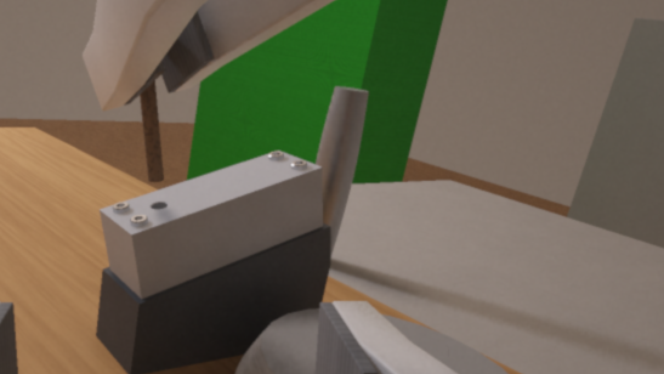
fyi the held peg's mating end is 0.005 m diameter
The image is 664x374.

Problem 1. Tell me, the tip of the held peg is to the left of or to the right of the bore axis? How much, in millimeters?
0 mm
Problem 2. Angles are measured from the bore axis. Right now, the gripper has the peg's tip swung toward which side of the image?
Left
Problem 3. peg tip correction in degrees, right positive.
2
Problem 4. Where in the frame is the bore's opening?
x=159, y=205
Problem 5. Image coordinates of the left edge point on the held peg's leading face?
x=148, y=180
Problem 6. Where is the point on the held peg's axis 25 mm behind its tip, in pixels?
x=148, y=101
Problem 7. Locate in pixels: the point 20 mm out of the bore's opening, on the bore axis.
x=151, y=147
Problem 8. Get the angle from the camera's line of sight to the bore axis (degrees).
66°
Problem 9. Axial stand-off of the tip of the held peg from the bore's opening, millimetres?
9 mm
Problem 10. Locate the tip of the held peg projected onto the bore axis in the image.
x=155, y=179
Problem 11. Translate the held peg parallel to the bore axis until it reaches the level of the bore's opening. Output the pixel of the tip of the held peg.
x=159, y=205
